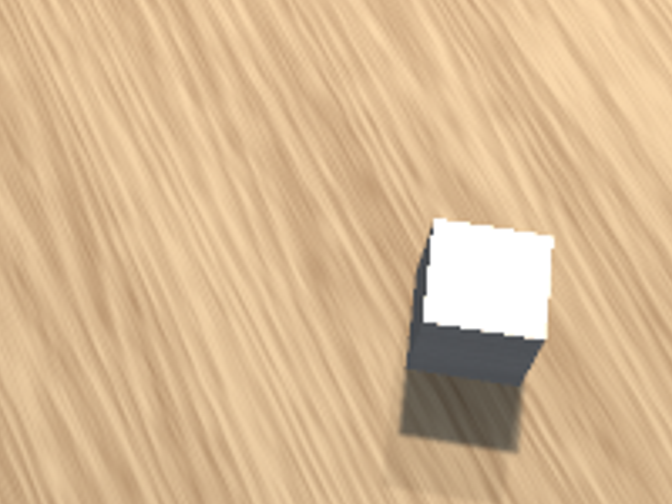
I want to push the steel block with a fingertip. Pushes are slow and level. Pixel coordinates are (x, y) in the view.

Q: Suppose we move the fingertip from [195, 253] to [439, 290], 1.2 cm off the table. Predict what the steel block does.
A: It slides along with almost no turn.
